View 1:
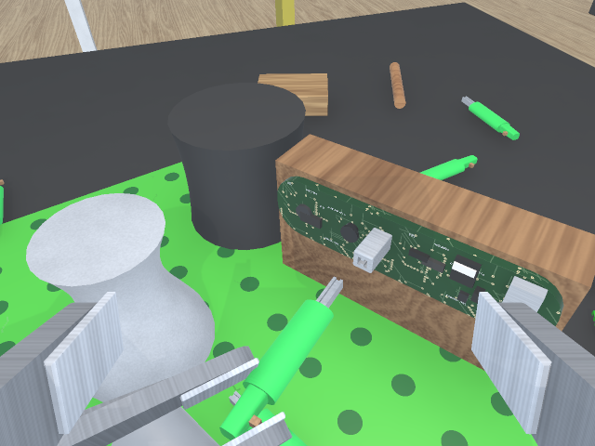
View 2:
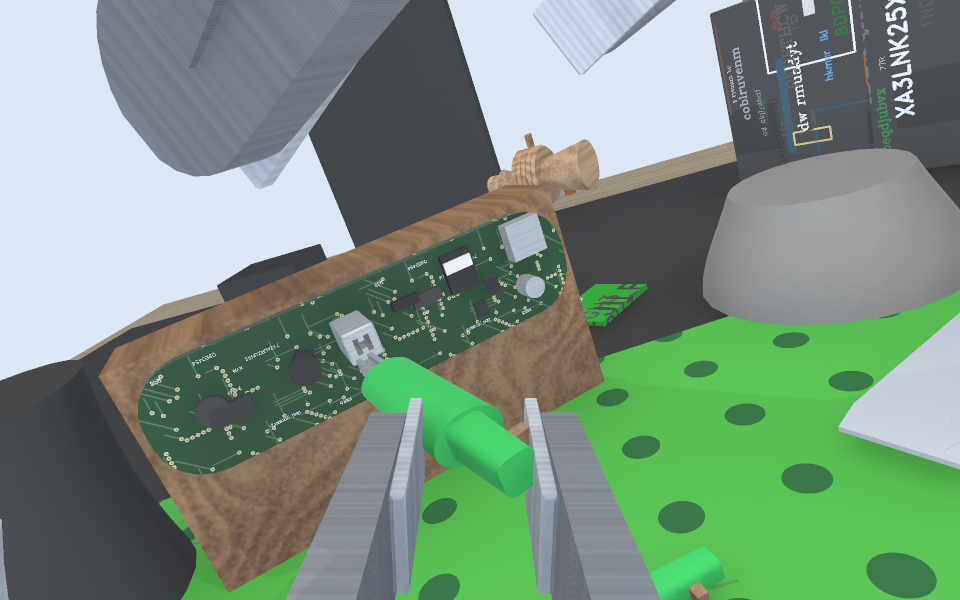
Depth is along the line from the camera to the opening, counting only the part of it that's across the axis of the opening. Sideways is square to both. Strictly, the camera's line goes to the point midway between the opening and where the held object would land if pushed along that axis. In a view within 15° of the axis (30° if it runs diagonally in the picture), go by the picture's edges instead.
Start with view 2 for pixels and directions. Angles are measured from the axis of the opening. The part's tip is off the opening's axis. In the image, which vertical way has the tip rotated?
Down

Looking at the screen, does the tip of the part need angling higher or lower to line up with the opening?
Higher

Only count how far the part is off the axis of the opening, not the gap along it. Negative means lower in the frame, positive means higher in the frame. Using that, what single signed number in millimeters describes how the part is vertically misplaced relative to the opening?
-0.7 mm

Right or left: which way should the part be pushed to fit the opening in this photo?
It should be pushed to the right.

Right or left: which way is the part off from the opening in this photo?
It's off to the left.

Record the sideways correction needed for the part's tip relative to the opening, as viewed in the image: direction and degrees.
Right, 3°

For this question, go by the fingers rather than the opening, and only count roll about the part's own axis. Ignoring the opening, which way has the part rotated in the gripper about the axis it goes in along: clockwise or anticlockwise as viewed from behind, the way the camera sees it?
anticlockwise

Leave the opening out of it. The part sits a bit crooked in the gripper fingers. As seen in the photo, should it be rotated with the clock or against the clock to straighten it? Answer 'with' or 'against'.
with

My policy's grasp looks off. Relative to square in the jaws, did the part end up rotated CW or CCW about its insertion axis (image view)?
CCW
